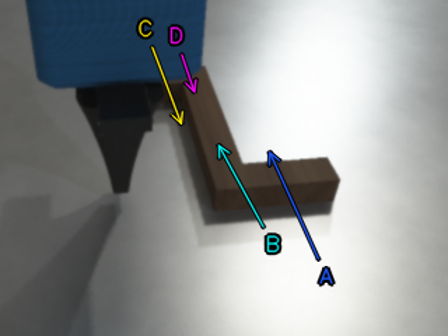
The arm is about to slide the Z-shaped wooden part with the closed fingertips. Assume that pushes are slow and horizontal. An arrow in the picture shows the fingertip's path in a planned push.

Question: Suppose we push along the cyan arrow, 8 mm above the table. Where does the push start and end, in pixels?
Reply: From [263, 227] to [219, 145]

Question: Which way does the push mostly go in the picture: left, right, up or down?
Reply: up

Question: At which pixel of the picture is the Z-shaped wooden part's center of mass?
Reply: [208, 129]

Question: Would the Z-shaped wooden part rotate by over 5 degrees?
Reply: No.
